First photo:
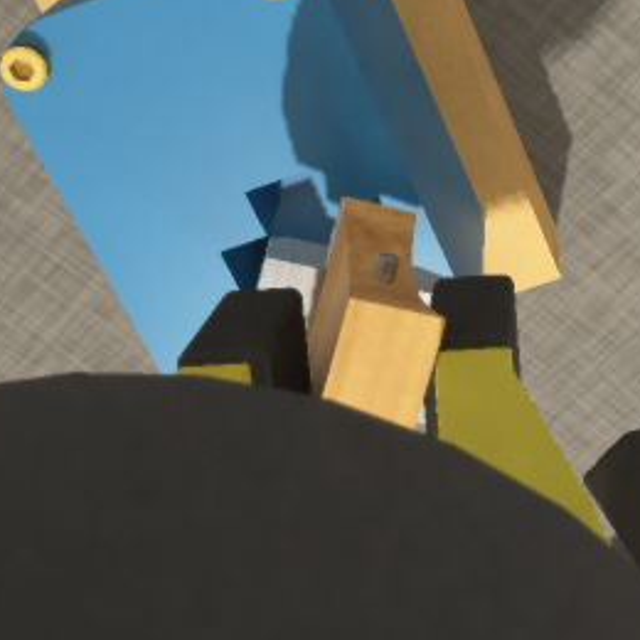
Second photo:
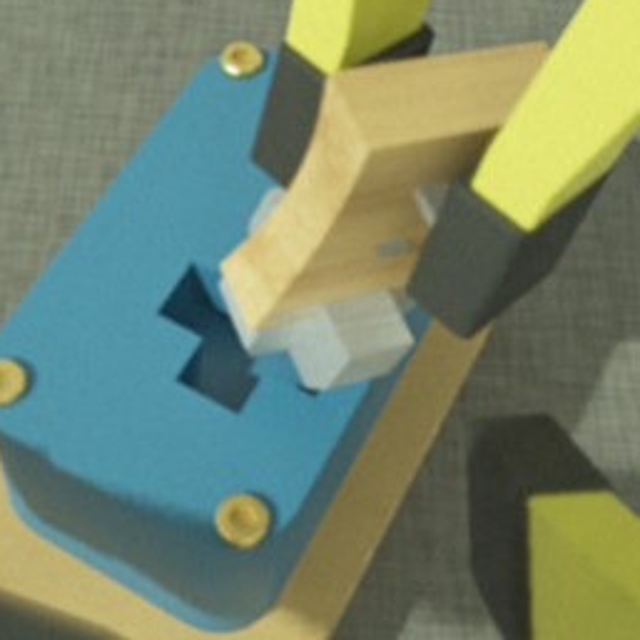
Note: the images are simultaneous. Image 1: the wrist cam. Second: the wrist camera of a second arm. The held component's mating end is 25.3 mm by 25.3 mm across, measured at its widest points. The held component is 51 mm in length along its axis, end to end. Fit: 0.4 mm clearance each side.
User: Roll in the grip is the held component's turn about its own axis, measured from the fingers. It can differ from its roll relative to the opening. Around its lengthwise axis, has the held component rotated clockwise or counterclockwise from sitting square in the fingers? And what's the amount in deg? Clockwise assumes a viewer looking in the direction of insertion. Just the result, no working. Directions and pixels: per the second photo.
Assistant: 20° clockwise
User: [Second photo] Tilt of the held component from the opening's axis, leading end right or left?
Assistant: left
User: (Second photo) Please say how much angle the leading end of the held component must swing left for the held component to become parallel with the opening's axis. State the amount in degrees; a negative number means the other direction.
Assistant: -15
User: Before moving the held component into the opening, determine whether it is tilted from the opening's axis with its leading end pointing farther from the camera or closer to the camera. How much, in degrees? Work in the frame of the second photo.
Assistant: 3° closer
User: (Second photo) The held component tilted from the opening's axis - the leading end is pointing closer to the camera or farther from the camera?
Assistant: closer
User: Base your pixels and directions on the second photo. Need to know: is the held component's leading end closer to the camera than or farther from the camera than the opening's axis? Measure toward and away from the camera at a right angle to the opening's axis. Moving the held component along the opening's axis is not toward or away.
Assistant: closer
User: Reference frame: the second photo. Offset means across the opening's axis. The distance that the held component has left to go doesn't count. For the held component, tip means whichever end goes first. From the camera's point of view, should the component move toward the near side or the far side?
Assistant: Toward the far side.
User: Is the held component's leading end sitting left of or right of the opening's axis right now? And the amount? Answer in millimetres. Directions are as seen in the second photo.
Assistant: 6.7 mm right
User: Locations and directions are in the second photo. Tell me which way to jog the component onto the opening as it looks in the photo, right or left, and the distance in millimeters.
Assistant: Left, 6.7 millimeters
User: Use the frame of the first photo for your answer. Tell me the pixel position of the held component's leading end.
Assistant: [350, 276]
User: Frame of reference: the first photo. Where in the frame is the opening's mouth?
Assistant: [312, 253]
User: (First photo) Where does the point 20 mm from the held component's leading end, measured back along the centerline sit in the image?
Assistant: [353, 327]
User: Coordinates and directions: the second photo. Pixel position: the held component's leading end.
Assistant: [300, 320]
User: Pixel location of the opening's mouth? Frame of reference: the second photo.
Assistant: [251, 327]
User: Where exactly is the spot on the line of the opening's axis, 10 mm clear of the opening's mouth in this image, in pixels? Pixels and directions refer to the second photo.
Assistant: [255, 292]
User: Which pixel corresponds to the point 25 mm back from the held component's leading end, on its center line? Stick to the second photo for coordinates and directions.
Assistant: [368, 223]
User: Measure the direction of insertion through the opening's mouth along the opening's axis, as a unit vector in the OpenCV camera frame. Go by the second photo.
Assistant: [0.00, 0.57, 0.82]
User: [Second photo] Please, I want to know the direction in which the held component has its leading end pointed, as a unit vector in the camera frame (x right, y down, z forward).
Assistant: [-0.26, 0.56, 0.79]
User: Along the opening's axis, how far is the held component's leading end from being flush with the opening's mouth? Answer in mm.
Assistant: 10.0 mm
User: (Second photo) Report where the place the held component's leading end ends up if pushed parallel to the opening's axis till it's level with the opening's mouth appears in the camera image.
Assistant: [294, 353]
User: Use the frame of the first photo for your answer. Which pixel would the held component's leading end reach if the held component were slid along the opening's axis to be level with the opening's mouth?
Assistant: [359, 241]
